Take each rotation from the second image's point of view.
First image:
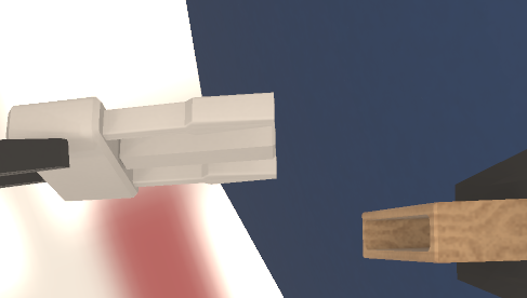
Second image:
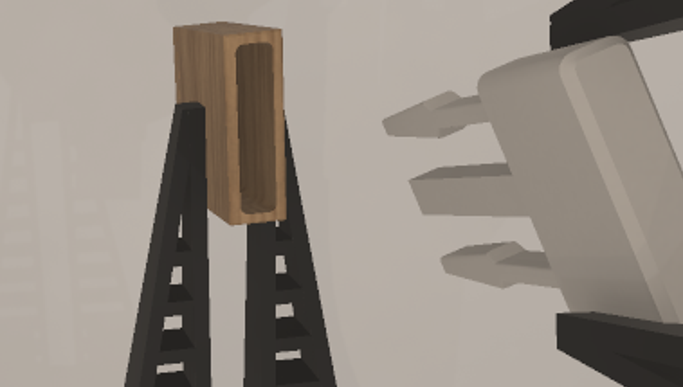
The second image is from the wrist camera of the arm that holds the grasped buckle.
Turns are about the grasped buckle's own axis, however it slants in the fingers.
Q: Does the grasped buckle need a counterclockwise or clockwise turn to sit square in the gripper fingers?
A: clockwise
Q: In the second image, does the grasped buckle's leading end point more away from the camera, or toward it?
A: away
